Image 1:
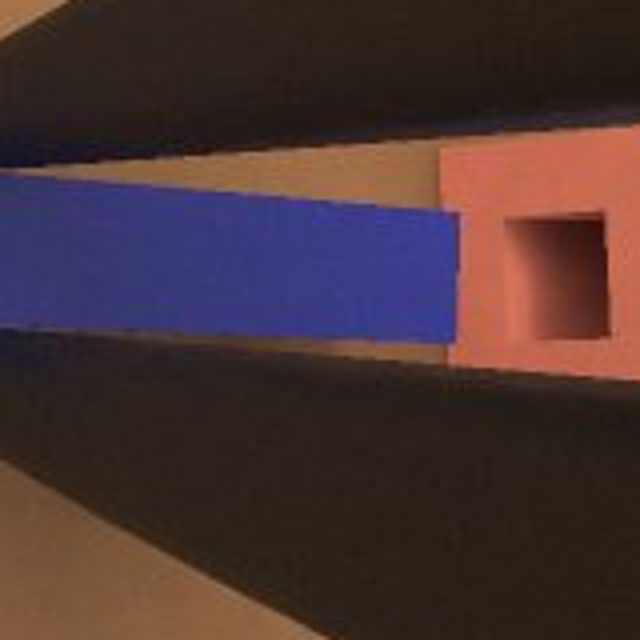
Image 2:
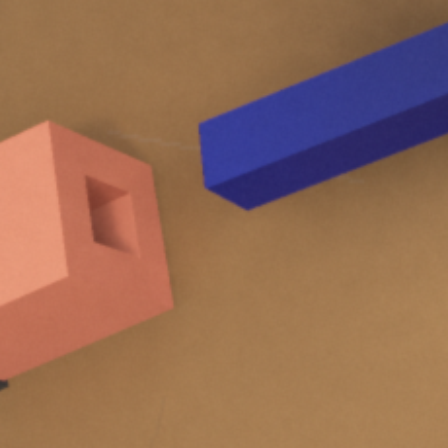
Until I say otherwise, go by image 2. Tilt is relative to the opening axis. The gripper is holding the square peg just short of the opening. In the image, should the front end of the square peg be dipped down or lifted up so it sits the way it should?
down
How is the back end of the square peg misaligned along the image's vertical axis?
Tilted down
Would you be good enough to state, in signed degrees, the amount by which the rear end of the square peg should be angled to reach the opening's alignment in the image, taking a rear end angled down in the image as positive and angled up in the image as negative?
-2°
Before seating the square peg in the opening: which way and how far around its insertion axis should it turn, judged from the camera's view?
counterclockwise 4°
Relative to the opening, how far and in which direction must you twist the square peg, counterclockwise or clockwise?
Twist it 4° counterclockwise.
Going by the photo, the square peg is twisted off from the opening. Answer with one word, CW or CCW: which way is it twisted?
CW
